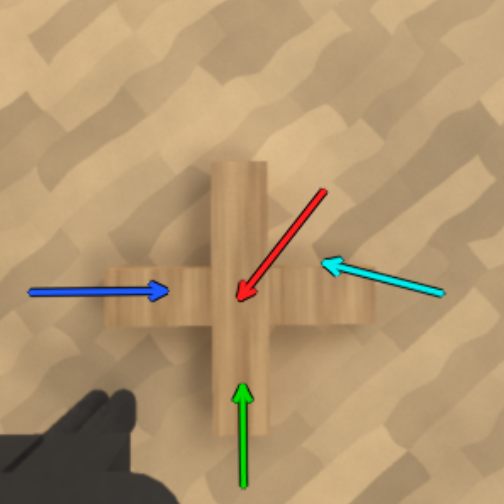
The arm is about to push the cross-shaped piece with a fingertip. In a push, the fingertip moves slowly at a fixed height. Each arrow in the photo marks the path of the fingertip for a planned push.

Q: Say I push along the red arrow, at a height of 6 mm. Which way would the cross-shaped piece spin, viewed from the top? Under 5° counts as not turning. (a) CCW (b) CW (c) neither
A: c

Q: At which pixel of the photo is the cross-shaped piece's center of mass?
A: (241, 294)

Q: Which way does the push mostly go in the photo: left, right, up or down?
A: down

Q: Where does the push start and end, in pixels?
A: From (323, 191) to (240, 297)
